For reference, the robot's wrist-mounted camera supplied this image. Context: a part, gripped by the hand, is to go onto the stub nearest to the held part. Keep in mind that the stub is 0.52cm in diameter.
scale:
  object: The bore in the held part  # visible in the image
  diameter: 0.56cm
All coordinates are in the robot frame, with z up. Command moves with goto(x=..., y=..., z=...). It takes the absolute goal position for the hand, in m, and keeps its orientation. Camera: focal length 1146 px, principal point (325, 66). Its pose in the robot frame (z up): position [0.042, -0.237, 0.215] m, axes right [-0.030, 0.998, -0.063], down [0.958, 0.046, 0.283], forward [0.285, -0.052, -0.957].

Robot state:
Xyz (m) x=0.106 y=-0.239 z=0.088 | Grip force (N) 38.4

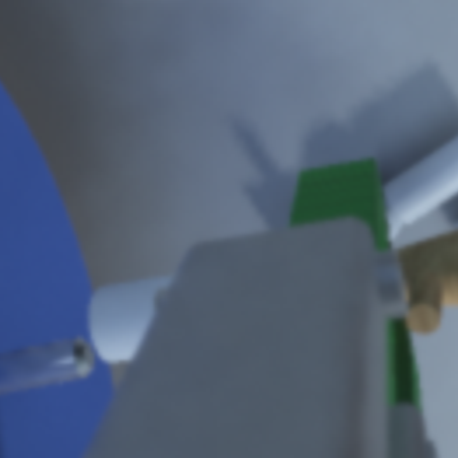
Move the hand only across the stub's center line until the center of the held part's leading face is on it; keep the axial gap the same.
goto(x=0.110, y=-0.238, z=0.088)
